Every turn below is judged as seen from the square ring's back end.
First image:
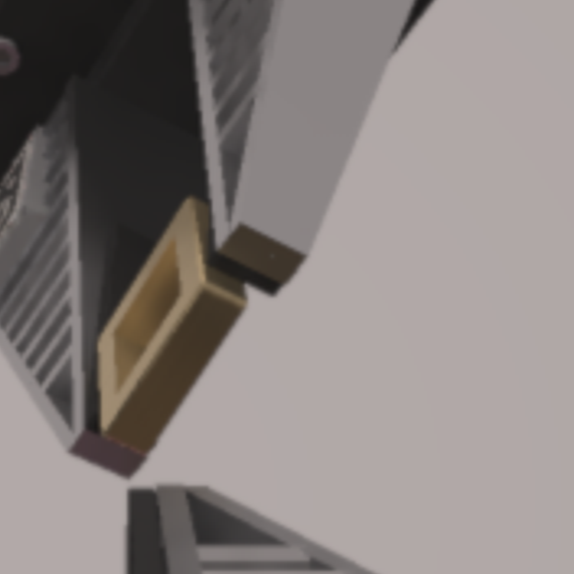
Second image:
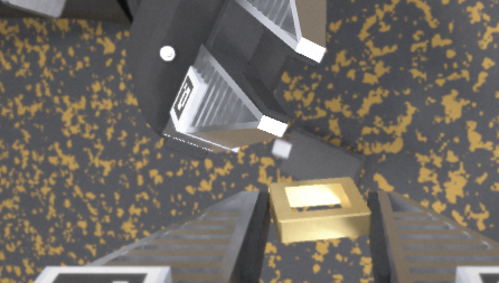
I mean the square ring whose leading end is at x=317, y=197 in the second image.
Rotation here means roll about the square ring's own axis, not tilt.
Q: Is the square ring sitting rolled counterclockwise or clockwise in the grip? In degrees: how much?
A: clockwise, 11.3°

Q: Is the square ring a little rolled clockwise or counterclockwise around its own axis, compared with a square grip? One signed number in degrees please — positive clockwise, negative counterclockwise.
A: 11.3
